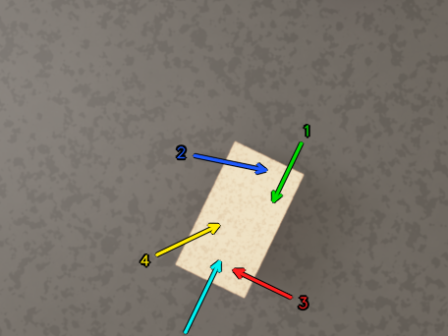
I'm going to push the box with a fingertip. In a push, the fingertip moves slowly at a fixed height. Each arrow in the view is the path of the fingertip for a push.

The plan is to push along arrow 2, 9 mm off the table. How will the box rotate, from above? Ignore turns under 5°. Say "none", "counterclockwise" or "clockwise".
clockwise
